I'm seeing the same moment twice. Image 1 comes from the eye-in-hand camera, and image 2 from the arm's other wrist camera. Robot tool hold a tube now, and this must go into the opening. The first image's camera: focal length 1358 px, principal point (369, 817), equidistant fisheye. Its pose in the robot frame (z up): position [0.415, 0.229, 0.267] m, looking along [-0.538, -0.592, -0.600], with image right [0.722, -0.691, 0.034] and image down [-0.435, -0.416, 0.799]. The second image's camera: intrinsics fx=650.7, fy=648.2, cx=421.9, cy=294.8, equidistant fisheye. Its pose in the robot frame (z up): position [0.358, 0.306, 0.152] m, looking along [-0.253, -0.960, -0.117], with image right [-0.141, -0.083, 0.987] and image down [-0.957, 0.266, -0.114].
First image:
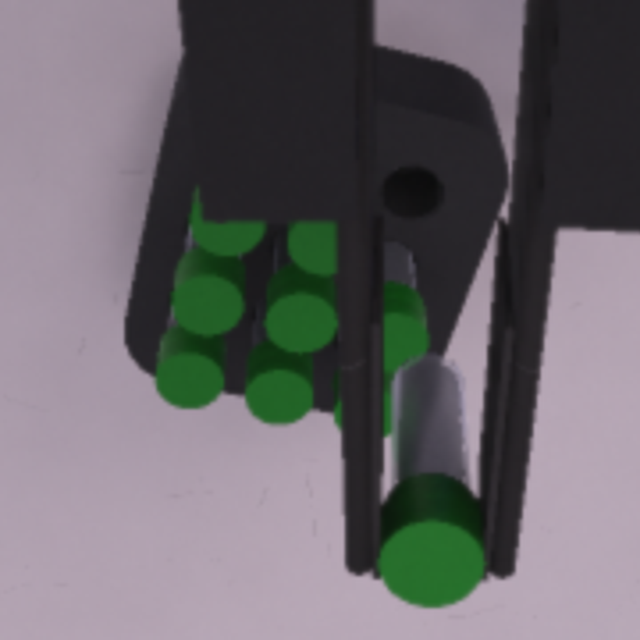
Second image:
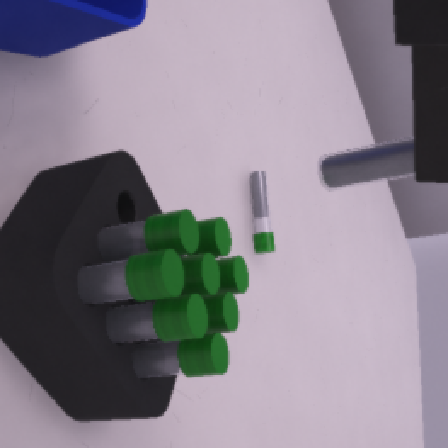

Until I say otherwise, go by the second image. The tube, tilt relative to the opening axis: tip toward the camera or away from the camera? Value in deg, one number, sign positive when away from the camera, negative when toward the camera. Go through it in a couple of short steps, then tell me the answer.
If it were straight, the tube would be seen about 76° from end-on
It's seen about 68° from end-on
Its tail end leans 76 - 68 = 8° toward the camera, so its tip points away from the camera
=> 8
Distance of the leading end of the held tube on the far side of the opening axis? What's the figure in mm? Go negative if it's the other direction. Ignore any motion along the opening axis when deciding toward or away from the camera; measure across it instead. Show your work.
The second image: tip at (324, 173), opening at (127, 209)
The first image: tip at (428, 382), opening at (411, 194)
Let g be the gap along the axis, d the offset away from the second image's camera, and s the offset downward in the second image
s ≈ -0.2 mm
In the second image it looks 50.9 mm out along the axis: 0.85 g + 0.52 d = 50.9
In the first image it looks -0.9 mm across the axis (right is positive): 0.55 d - 0.84 s = -0.9
Solving: g = 61.1 mm, d = -1.9 mm
=> -1.9
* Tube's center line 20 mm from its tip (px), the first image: (430, 453)
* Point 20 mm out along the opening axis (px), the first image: (418, 249)
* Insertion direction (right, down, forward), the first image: [-0.03, -0.80, 0.60]
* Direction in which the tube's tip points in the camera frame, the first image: [0.03, -0.71, 0.71]
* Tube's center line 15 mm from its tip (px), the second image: (378, 162)
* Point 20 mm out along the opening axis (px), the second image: (187, 197)
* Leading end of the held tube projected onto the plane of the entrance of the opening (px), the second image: (124, 209)
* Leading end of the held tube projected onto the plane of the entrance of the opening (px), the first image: (404, 186)
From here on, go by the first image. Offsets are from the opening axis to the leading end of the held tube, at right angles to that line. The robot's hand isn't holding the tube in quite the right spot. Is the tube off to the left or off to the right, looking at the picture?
It's off to the left.
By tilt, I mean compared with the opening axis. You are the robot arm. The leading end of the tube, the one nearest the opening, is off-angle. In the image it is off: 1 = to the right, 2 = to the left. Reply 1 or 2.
1
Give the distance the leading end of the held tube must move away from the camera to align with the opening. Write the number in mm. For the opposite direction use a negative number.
1.7
